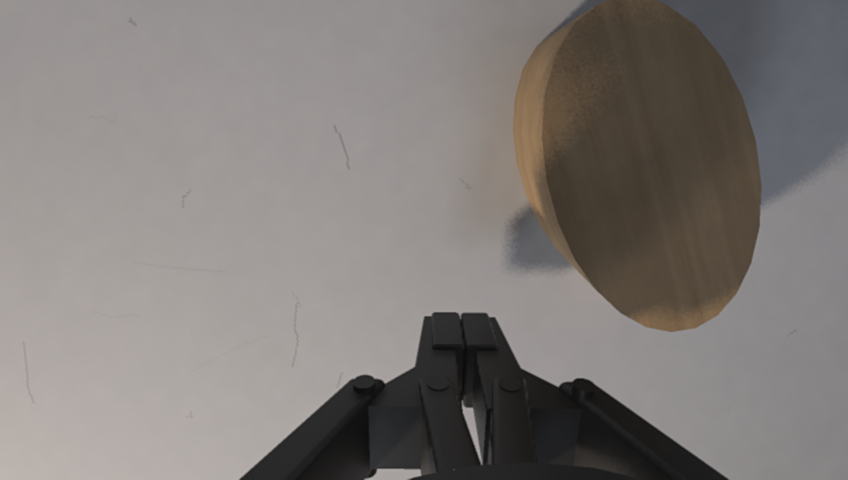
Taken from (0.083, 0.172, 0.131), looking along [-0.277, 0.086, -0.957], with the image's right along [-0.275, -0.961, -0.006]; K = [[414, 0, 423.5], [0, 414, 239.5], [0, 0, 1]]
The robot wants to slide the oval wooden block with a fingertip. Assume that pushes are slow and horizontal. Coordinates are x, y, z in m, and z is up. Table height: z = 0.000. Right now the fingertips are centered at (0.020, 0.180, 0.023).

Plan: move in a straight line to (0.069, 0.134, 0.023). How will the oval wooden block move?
It slides, and turns clockwise by about 35° (seen from above).

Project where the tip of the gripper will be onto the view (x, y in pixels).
(587, 127)

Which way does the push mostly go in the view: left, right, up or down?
up

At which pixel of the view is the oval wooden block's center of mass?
(622, 173)
